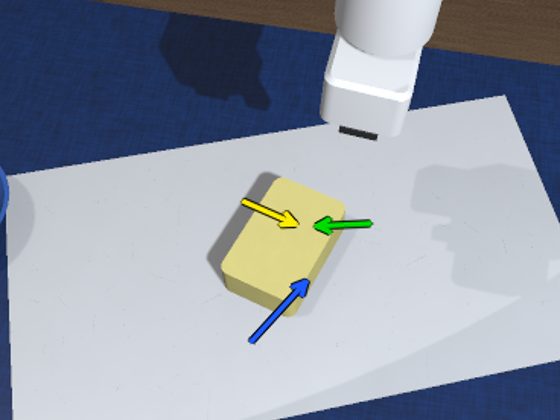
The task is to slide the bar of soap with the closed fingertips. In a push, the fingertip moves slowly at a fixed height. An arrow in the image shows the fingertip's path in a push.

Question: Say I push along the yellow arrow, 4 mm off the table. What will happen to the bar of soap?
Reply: It slides, and turns clockwise by about 30° (seen from above).
